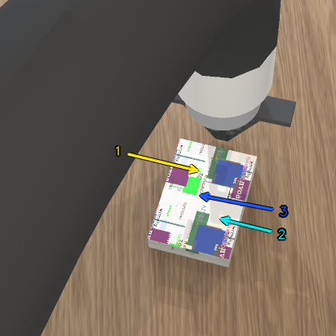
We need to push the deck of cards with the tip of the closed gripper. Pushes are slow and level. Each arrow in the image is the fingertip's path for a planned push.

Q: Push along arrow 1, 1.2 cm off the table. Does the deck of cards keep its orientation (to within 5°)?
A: No
